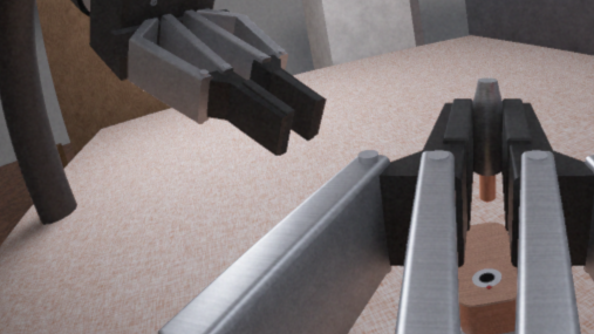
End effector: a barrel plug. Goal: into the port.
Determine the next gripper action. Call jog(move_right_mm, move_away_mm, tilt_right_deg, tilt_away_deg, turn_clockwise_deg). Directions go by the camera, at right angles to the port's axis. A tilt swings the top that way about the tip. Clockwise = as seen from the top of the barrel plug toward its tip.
jog(-4.0, 3.8, -6, 0, 0)
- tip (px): (487, 199)
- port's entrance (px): (487, 277)
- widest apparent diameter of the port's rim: 17 px
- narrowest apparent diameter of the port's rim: 10 px
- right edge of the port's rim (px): (495, 276)
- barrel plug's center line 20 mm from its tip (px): (487, 144)
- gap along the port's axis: 0.0362 m
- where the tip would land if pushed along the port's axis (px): (498, 282)
